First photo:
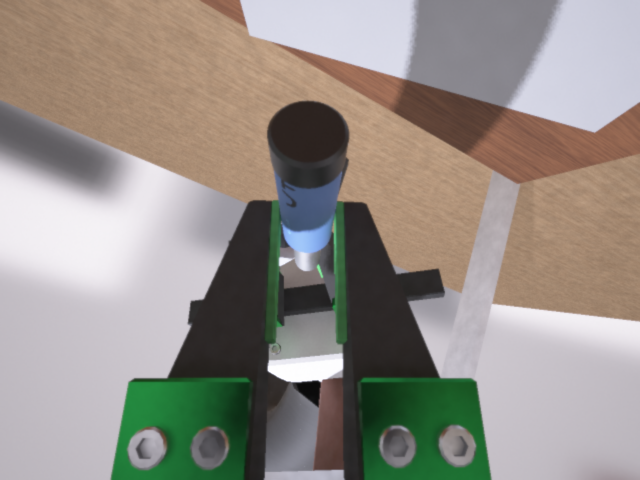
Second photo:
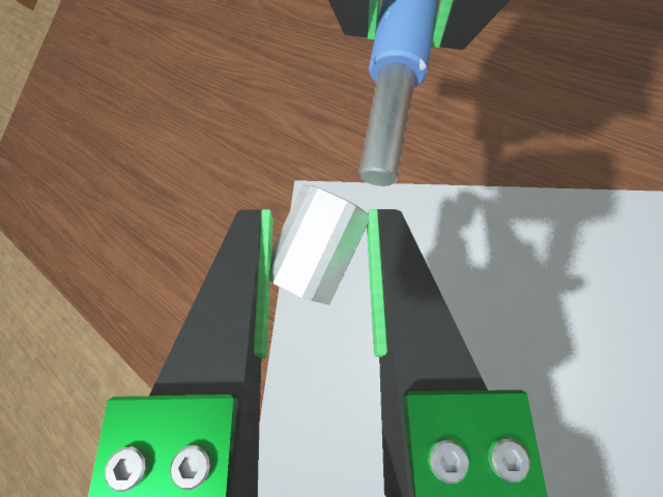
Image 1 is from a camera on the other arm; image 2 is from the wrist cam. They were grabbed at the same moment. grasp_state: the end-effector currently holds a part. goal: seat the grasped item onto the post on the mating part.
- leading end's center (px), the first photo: (283, 235)
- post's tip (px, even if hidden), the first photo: (307, 259)
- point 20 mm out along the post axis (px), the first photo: (307, 277)
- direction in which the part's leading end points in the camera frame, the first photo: [0.29, -0.16, -0.94]
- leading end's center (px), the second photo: (337, 200)
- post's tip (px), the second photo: (377, 178)
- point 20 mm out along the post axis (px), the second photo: (357, 286)
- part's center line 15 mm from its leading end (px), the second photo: (305, 266)
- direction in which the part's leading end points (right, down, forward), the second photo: [0.43, -0.90, 0.00]
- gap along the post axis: 2.4 mm
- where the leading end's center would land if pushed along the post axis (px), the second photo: (339, 189)
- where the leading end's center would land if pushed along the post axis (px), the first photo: (283, 232)
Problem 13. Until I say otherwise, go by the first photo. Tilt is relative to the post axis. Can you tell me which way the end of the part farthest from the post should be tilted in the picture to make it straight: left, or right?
Right
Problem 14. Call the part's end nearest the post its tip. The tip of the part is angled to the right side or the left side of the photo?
It is angled to the right side.
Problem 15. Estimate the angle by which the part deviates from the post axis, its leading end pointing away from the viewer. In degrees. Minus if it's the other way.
-12.4
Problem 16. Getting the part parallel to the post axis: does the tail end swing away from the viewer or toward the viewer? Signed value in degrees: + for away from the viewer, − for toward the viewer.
-12.4
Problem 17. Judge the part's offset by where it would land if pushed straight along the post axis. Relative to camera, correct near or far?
Near
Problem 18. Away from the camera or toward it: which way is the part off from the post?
away
